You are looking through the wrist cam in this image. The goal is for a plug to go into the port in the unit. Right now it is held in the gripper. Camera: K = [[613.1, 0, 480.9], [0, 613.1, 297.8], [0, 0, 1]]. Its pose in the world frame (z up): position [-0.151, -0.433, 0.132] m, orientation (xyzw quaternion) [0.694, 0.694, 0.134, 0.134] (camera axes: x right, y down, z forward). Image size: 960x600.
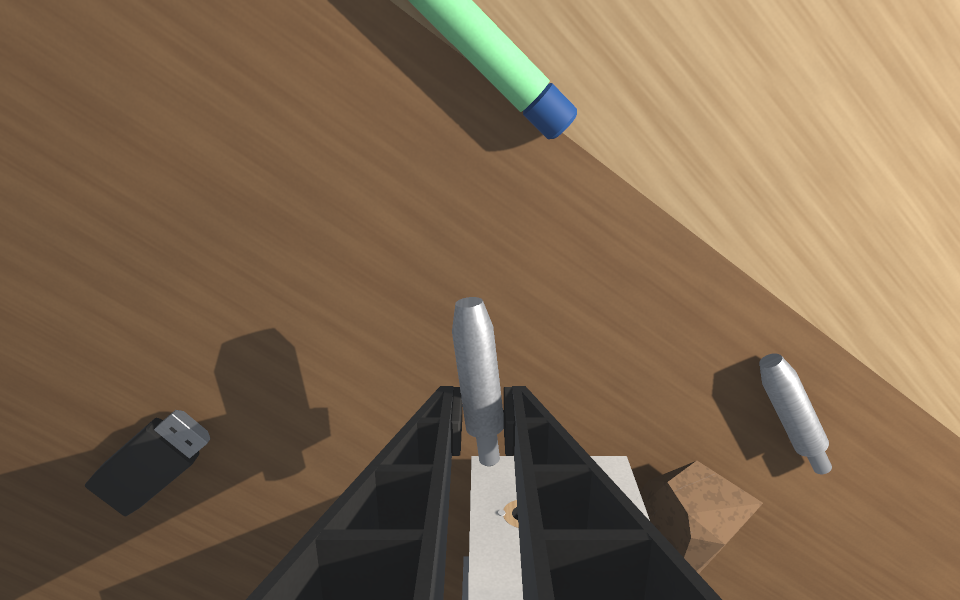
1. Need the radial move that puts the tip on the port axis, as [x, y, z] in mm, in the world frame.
[0.0, 9.3, 0.6]
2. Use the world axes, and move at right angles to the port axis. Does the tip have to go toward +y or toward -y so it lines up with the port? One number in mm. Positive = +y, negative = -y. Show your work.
Move to the right ≈ 9.3 mm, along [0.00, 1.00, 0.05]
Move away from the viewer ≈ -0.1 mm, along [0.00, 0.05, -1.00]
y: 9.3 × 1.0 + -0.1 × 0.05 = 9.3 mm
Answer: 9.3
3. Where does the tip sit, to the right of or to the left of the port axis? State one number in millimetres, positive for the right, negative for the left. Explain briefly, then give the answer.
Tip at (489, 461), port at (523, 513)
Gap along the axis ≈ 16.6 mm
Pushed straight in, it lands at (489, 512)
Its miss has a component of 33.9 px to the left
Scale that way ≈ 3.66 px/mm
Offset = 33.9 / 3.66 = 9.3 mm
Answer: -9.3
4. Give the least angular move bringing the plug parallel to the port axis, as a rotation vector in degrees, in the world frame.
[0, 0, -6]
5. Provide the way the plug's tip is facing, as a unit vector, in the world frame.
[0.99, 0.11, 0.00]
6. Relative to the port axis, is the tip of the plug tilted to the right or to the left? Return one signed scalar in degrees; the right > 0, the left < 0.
6
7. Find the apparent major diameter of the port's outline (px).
23 px
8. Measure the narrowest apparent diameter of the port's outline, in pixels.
16 px
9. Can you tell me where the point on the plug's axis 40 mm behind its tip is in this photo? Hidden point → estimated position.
(471, 324)
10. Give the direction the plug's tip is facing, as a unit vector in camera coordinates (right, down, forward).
[0.11, 0.92, 0.37]
